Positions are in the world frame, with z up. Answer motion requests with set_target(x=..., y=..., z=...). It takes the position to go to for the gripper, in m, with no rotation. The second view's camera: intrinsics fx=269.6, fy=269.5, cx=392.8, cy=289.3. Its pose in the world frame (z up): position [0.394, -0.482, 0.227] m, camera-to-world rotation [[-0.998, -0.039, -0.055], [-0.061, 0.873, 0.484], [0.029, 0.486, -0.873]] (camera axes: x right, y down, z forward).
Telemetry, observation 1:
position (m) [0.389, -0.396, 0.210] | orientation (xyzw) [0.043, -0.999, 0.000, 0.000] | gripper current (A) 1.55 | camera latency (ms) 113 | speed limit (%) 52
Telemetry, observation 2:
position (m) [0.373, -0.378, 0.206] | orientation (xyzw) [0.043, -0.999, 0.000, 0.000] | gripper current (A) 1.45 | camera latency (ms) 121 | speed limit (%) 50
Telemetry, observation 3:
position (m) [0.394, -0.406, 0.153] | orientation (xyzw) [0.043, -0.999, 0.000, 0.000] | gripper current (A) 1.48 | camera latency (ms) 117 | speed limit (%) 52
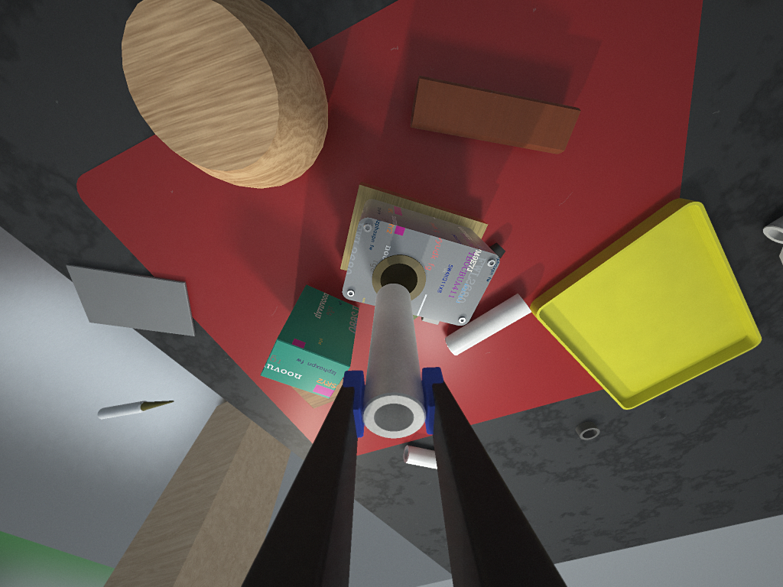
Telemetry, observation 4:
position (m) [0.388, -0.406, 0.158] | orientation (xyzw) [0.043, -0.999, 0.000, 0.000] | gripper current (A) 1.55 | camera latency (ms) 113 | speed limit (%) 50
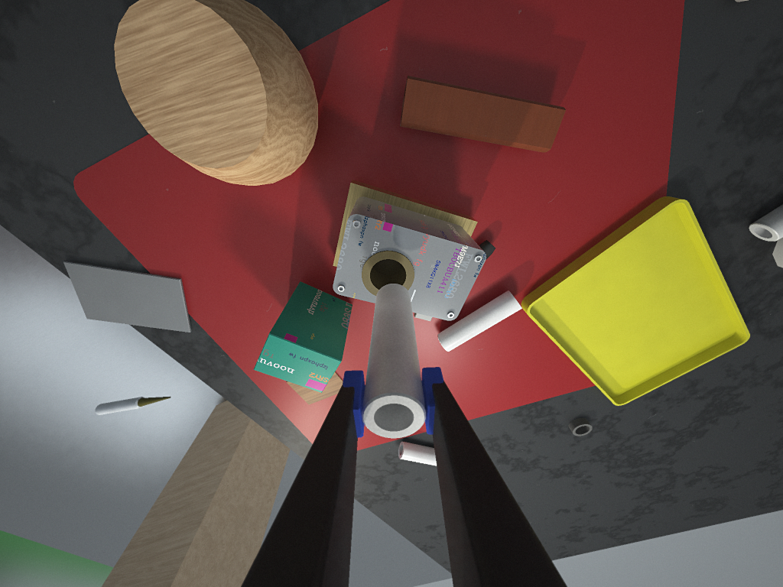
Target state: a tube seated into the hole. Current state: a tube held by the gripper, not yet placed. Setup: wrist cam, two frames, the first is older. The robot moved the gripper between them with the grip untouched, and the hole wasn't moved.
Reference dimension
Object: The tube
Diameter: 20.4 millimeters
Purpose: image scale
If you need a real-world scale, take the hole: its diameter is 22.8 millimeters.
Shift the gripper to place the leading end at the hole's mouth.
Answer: set_target(x=0.391, y=-0.413, z=0.141)
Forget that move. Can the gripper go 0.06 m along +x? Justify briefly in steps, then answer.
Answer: Now at [0.388, -0.406, 0.158]
Move by [0.060, 0.000, 0.000]
x: 0.388 + 0.060 = 0.448
y: -0.406 + 0.000 = -0.406
z: 0.158 + 0.000 = 0.158
Final answer: set_target(x=0.448, y=-0.406, z=0.158)
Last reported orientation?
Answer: [0.043, -0.999, 0.000, 0.000]
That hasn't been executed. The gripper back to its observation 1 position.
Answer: set_target(x=0.389, y=-0.396, z=0.210)
